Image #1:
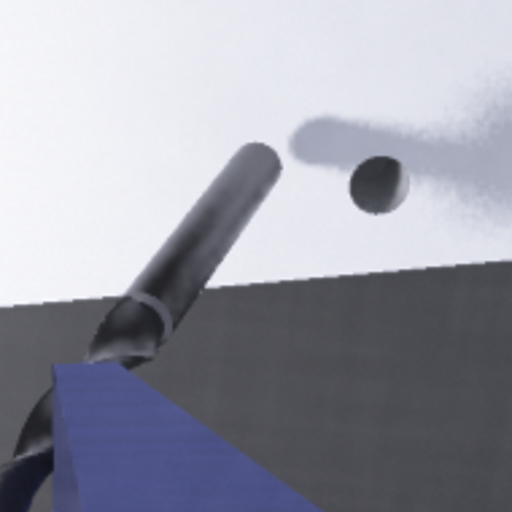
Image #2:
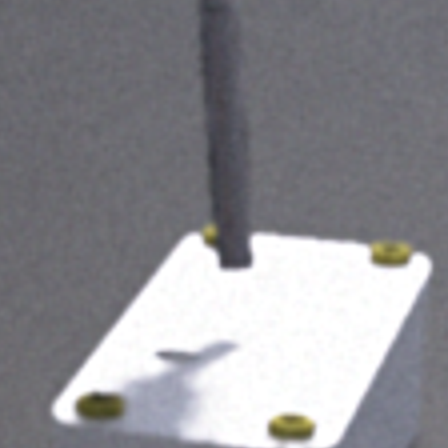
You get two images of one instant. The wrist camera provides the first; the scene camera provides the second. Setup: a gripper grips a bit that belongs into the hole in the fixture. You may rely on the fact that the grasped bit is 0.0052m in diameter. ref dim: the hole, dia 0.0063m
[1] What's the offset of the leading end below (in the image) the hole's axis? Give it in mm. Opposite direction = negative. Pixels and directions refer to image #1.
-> -3.3
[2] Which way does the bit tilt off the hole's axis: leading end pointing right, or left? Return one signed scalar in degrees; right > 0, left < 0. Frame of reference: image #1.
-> +16
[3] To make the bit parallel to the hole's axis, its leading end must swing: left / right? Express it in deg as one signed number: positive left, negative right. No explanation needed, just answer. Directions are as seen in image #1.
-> +16
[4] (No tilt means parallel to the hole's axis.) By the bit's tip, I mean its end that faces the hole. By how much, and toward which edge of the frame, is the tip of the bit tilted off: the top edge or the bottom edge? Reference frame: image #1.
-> 13° toward the top edge
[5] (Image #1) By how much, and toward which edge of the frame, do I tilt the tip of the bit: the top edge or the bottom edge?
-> 13° toward the bottom edge
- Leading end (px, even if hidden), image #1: (258, 164)
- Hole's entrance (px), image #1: (379, 185)
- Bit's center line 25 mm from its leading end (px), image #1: (177, 273)
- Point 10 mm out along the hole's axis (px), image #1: (390, 205)
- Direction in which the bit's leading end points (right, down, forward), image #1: [0.43, -0.52, 0.74]
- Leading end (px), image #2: (236, 272)
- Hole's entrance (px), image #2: (174, 355)
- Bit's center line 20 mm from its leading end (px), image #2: (226, 118)
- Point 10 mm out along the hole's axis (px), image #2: (177, 280)
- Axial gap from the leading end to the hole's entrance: 7.8 mm
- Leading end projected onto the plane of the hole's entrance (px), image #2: (233, 329)
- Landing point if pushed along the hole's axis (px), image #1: (256, 151)
